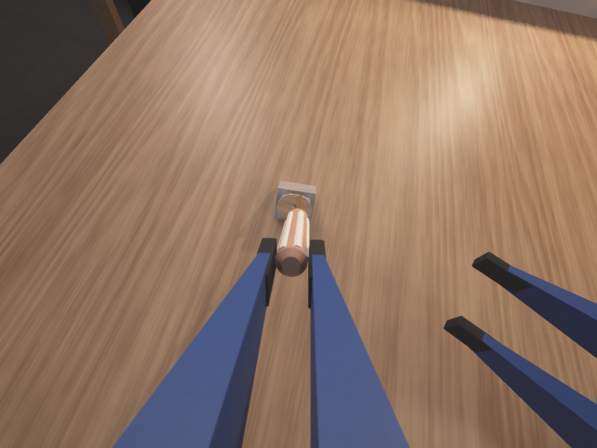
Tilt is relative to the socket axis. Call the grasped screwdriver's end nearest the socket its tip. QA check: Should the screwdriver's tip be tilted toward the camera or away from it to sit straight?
The tip should be tilted 6° toward the camera.
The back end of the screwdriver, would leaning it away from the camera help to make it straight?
Yes
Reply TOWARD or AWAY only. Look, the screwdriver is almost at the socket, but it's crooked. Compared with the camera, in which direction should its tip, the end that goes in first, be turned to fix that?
TOWARD
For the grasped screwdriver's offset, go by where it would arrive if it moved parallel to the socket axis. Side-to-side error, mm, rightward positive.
2.5 mm
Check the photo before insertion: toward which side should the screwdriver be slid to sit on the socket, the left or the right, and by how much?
The left, 2.5 mm
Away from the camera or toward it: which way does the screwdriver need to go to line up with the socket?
away
